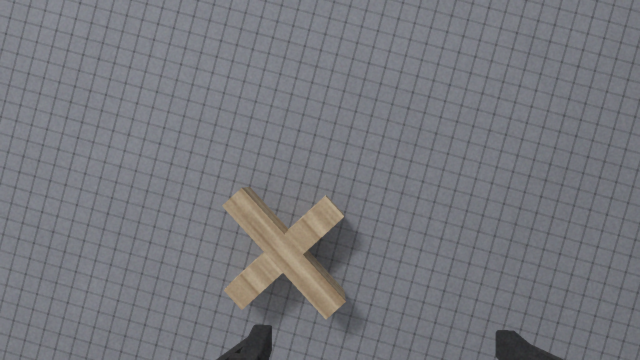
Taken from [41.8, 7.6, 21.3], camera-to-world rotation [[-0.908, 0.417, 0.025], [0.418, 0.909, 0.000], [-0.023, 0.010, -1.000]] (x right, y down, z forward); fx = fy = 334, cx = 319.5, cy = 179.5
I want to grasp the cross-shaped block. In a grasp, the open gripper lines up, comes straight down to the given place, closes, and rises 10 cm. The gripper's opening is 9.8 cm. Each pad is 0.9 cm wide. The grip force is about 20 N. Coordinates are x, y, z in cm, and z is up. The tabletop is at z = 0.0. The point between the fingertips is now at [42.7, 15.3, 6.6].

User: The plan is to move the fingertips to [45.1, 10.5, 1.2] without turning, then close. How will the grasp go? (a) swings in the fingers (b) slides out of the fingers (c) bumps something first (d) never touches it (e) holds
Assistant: e

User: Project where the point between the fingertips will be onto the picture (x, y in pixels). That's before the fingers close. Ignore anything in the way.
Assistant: [297, 242]

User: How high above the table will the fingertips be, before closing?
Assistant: 1.2 cm

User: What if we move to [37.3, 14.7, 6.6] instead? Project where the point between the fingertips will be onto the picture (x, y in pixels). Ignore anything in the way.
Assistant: [488, 280]

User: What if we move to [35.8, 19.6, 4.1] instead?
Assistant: [533, 338]

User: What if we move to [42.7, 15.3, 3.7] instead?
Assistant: [373, 313]

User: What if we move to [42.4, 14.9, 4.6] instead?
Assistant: [377, 313]
